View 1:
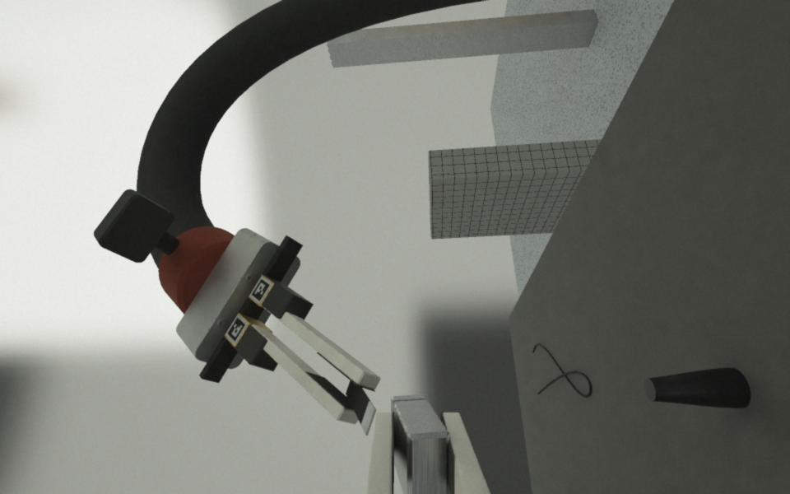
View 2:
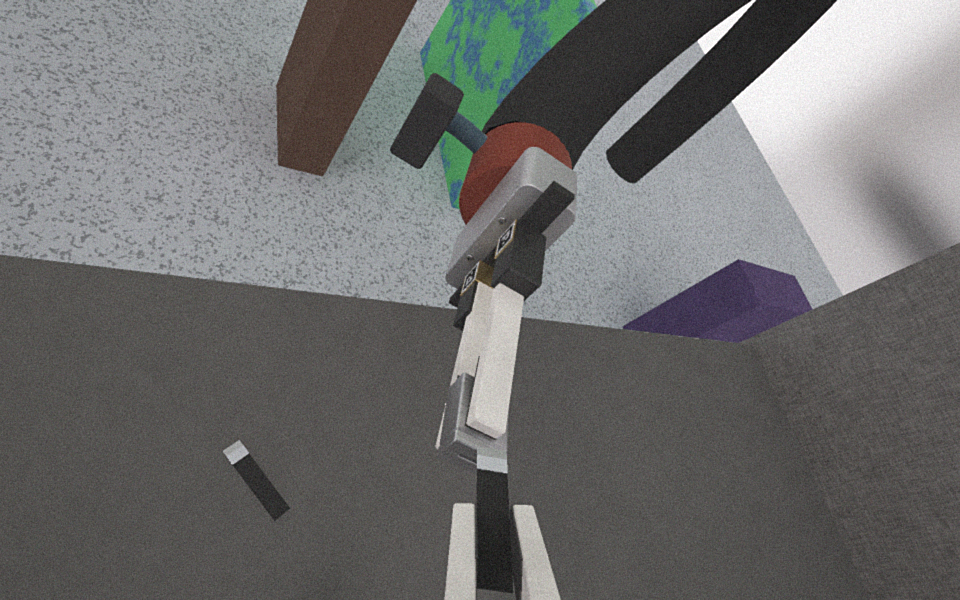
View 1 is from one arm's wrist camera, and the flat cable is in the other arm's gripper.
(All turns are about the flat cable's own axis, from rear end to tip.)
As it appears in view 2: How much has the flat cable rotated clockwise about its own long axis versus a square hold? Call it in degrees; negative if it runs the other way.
11
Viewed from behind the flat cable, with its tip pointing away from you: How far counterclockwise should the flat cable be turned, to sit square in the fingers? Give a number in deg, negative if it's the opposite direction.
11
